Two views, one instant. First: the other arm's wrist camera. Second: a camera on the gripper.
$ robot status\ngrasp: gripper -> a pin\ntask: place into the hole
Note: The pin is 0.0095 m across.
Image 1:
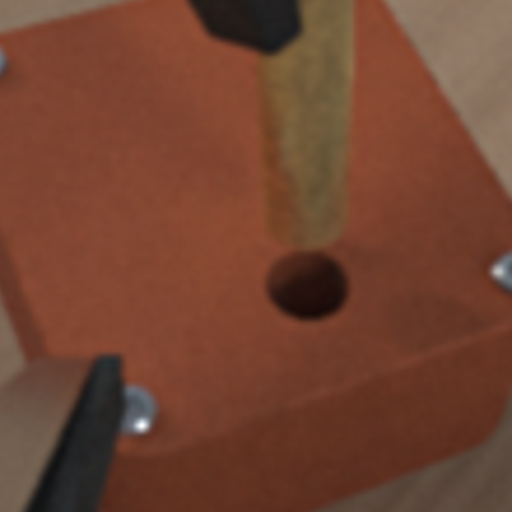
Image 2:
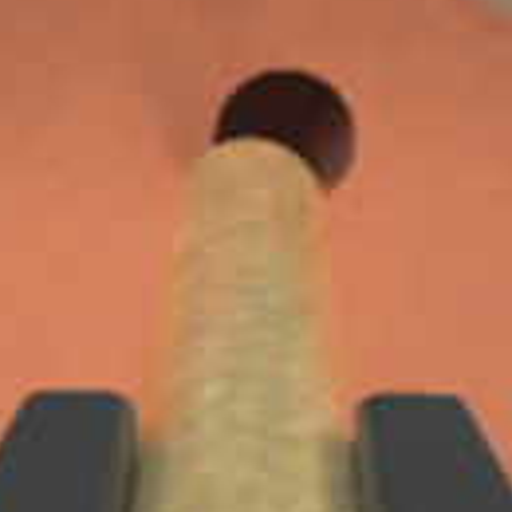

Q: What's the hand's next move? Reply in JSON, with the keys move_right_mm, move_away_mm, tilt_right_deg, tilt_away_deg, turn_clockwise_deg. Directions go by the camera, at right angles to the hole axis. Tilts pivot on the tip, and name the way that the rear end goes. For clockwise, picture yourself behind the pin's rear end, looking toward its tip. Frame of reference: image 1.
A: {"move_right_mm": 1.1, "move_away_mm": -3.8, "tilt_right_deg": 5, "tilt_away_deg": -5, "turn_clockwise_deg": 0}
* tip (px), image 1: (306, 216)
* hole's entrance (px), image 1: (307, 285)
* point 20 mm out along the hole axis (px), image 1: (320, 175)
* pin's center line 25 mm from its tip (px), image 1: (304, 41)
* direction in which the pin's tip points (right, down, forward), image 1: [-0.03, 0.63, 0.77]
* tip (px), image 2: (248, 213)
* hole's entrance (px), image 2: (285, 139)
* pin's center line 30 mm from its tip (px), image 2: (245, 461)
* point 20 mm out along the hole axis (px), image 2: (302, 216)
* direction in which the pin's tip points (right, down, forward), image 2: [0.01, -0.14, 0.99]
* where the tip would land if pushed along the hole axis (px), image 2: (245, 183)
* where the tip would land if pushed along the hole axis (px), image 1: (301, 256)
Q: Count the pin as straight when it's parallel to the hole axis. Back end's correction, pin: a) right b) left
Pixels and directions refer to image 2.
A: a
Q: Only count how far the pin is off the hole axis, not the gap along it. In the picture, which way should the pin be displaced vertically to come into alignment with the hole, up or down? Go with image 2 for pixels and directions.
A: Up
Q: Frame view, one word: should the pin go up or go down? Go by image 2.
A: up
